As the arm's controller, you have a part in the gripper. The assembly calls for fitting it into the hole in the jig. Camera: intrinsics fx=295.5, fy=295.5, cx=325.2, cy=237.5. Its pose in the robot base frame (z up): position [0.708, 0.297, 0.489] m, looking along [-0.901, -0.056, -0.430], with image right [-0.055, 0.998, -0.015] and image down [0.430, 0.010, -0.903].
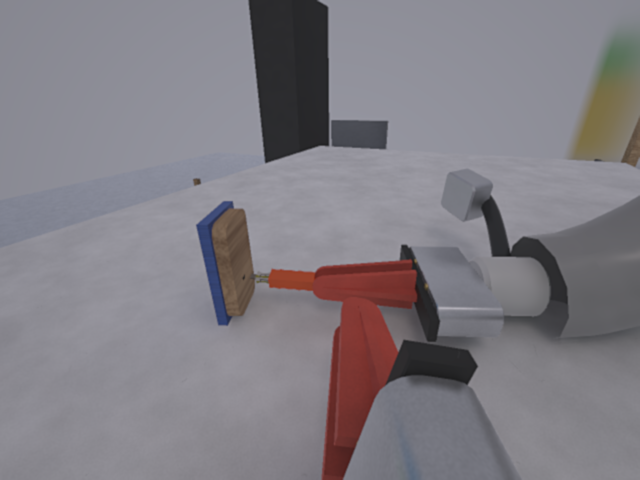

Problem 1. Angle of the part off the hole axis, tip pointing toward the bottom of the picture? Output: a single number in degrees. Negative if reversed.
-3
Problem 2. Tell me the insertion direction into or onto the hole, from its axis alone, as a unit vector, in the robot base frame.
[0.00, -1.00, 0.00]
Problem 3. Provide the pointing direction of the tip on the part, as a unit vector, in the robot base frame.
[-0.04, -1.00, 0.04]
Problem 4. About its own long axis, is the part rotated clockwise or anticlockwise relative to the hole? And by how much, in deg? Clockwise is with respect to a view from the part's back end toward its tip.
Hard to tell from this view: somewhere between 34° clockwise and 41° anticlockwise. A closer look or another angle would help.
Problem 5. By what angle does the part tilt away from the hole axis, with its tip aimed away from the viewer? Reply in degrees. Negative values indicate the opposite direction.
1
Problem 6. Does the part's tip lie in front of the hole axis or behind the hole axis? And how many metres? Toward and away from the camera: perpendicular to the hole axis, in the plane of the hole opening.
Unclear from this view: probably between 0.007 m in front and 0.003 m behind. I'd look again from closer, or from another side.
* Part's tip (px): (250, 276)
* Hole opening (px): (243, 277)
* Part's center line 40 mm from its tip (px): (301, 280)
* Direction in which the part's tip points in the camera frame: [-0.99, -0.06, 0.08]
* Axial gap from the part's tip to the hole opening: 0.005 m
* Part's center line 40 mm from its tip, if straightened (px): (302, 277)
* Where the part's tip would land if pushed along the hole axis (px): (244, 276)
